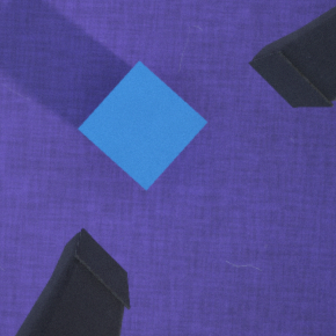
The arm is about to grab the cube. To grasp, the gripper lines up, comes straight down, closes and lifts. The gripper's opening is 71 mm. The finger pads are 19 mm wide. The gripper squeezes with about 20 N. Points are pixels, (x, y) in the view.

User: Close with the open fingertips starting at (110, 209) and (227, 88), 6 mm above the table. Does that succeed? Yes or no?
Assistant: Yes
